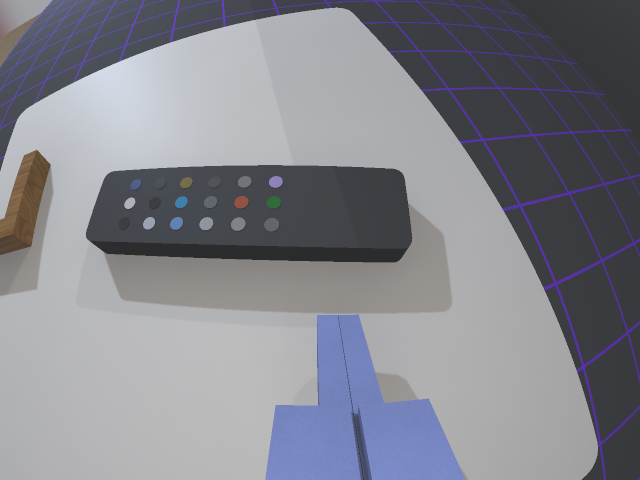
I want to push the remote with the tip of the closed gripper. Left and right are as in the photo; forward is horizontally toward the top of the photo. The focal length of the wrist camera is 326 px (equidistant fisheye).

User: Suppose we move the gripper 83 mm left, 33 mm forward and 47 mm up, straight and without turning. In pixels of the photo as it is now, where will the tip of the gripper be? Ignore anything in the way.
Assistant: [120, 216]

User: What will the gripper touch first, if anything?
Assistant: Nothing
